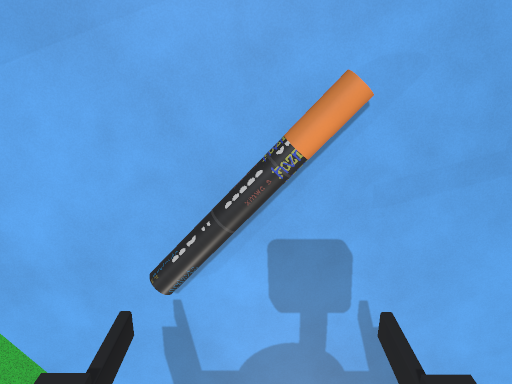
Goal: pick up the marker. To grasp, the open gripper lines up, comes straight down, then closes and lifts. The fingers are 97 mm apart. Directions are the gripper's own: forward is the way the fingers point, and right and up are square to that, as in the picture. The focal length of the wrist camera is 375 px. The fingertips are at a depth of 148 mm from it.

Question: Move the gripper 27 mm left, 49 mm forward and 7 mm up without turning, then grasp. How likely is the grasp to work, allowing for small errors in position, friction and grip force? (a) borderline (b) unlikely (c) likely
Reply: a
